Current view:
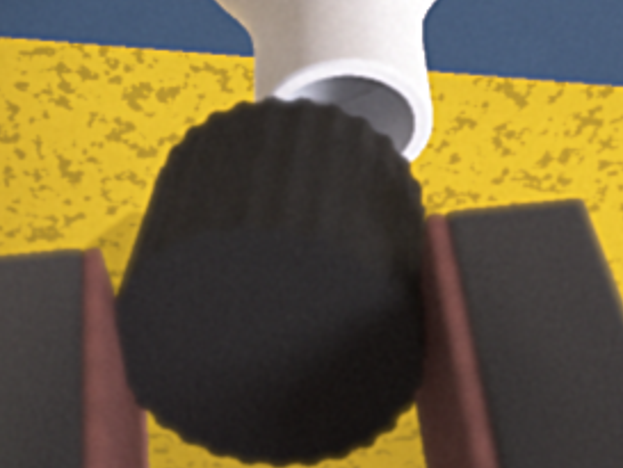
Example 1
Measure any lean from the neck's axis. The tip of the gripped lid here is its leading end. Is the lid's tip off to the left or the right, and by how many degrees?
The right, 5.8°
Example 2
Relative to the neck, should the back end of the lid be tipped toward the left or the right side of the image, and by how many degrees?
Toward the right side, 5.8 degrees
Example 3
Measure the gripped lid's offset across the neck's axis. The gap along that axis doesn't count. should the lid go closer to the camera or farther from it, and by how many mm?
farther from the camera, 1.1 mm
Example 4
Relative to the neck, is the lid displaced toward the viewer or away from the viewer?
Toward the viewer
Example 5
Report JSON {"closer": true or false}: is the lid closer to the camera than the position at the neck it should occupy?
{"closer": true}
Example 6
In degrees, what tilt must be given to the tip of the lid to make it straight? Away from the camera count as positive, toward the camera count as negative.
-13.7°
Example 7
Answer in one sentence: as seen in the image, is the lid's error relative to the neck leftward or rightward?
Its error is leftward.
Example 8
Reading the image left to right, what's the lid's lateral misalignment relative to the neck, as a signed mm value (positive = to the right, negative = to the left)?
-4.6 mm
